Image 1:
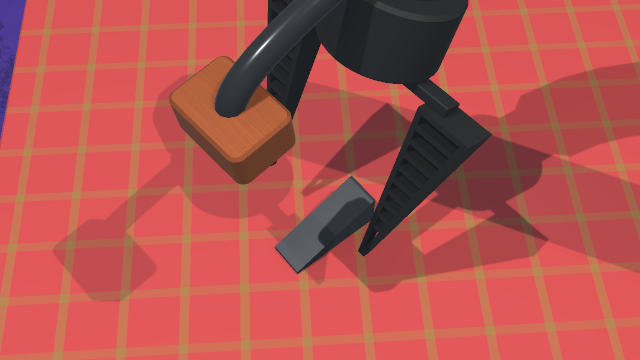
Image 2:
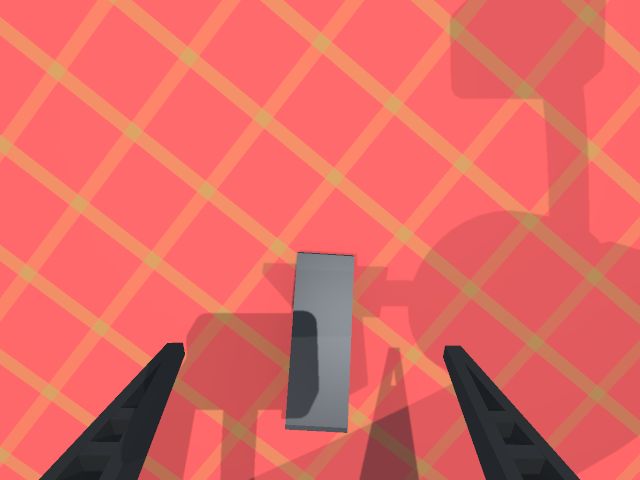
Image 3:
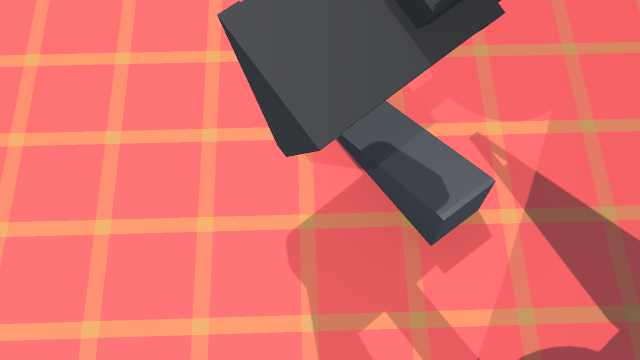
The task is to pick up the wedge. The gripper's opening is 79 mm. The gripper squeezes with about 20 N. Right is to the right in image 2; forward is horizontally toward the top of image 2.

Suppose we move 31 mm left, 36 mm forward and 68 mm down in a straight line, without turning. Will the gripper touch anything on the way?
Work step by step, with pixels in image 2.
Path of the gripper's tip: [314, 349] to [246, 218]
Height above the table: 53 mm to -15 mm
After 65 mm, a finger hits the table at [357, 244].
Answer: Yes
